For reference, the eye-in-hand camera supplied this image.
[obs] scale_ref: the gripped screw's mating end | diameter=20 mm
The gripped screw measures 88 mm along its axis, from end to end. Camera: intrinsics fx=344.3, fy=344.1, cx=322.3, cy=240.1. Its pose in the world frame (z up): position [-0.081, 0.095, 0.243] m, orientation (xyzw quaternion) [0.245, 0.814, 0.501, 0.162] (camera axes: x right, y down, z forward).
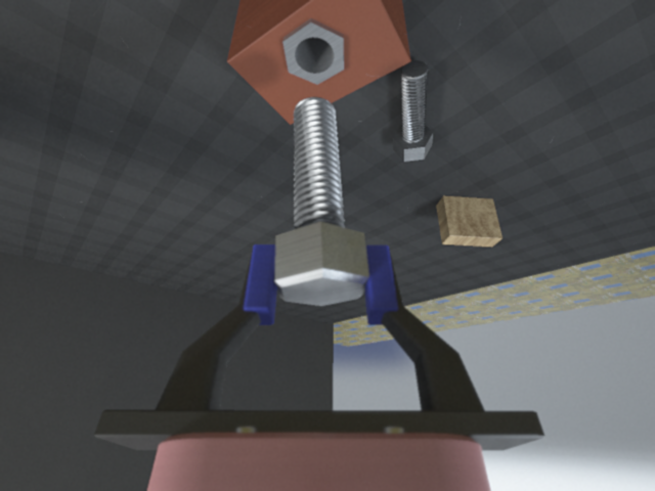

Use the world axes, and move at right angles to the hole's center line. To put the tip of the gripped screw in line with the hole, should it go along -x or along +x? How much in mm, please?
0.5 mm +x
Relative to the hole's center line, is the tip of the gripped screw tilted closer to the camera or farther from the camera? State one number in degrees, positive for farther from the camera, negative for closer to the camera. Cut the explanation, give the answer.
0.6
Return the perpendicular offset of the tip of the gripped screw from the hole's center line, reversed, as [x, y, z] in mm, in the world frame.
[0.5, -1.2, 0.0]
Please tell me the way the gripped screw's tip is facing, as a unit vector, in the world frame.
[0.05, -0.03, -1.00]
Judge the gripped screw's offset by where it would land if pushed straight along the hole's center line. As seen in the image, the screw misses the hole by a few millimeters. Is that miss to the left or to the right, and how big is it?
To the right, 1.2 mm
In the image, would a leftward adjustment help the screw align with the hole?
Yes
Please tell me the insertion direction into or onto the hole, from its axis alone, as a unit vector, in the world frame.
[0.00, 0.00, -1.00]
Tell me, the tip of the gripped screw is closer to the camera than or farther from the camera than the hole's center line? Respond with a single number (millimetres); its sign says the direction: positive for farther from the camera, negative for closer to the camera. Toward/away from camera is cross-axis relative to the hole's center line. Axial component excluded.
0.6
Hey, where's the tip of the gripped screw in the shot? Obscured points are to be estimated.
(314, 112)
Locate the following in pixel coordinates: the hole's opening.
(314, 56)
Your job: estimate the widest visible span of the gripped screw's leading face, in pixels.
39
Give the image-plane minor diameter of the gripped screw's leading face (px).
30
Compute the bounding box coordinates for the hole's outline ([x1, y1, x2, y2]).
[294, 37, 334, 73]
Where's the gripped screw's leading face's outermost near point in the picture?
(315, 96)
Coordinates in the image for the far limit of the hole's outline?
(313, 73)
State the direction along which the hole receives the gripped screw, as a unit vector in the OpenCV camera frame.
[0.02, -0.90, 0.45]
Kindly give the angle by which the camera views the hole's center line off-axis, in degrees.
35.4
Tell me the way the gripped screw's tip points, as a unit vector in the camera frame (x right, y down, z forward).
[-0.04, -0.89, 0.45]
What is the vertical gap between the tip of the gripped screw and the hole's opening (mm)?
39.3
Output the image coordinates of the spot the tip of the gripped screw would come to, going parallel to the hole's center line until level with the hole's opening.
(316, 57)
